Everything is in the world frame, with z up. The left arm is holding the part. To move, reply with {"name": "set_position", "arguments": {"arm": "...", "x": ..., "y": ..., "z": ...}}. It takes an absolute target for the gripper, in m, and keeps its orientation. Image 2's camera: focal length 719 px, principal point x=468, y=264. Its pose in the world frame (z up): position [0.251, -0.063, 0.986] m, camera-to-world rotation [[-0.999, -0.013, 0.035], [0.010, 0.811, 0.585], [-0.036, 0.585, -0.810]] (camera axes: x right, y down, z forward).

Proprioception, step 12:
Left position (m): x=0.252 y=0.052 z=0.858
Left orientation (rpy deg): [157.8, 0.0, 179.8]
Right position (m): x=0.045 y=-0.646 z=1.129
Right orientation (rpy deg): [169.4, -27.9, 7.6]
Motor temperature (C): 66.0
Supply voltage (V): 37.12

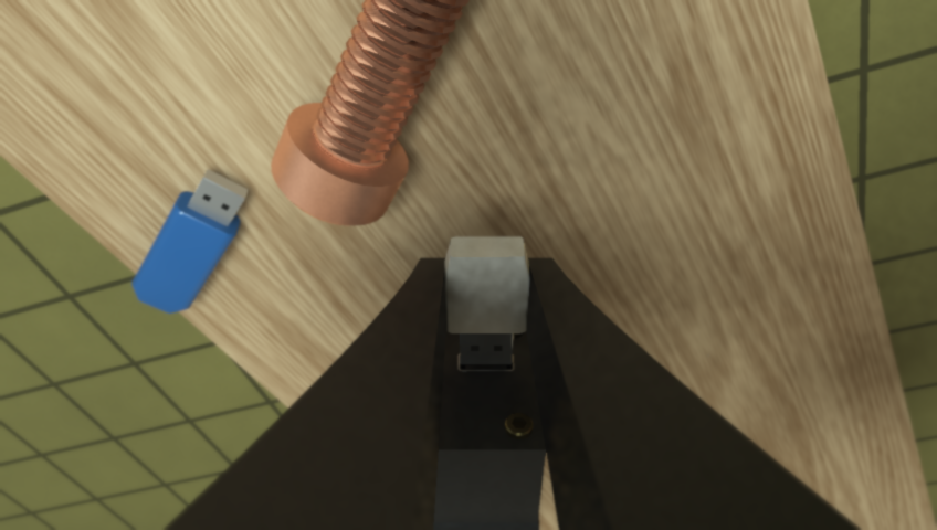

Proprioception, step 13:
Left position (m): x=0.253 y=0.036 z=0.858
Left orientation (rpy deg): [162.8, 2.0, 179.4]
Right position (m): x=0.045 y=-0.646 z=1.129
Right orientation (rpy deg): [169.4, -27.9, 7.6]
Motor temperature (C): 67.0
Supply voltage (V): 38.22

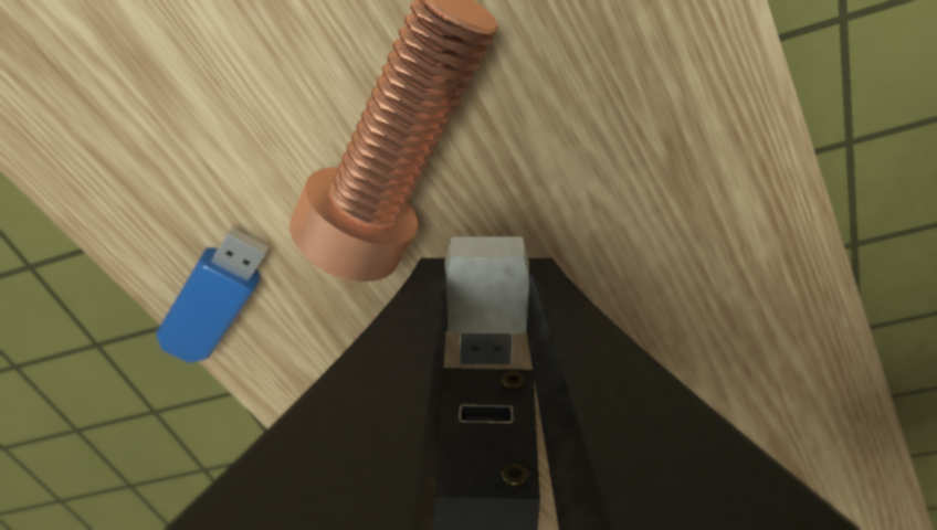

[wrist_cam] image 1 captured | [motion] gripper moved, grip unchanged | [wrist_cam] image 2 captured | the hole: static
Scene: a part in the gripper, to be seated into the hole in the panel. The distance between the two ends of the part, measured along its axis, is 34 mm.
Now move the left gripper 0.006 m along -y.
{"name": "set_position", "arguments": {"arm": "left", "x": 0.253, "y": 0.030, "z": 0.858}}

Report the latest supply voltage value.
38.22 V
